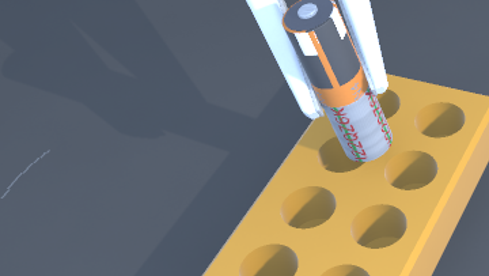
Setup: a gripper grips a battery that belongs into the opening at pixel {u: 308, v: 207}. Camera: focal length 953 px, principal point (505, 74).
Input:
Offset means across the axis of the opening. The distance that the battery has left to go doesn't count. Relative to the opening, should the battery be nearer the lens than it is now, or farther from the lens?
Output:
Nearer

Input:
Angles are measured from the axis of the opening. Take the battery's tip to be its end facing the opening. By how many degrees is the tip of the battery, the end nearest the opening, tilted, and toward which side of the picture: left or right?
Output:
10° to the right

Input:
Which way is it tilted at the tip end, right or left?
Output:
right

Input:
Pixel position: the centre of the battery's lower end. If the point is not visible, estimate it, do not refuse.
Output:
(369, 143)

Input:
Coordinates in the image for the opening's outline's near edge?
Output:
(312, 227)

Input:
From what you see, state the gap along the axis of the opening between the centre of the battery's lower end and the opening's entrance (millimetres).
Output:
1.3 mm

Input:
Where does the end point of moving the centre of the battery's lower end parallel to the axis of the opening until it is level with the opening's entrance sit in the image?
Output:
(369, 146)
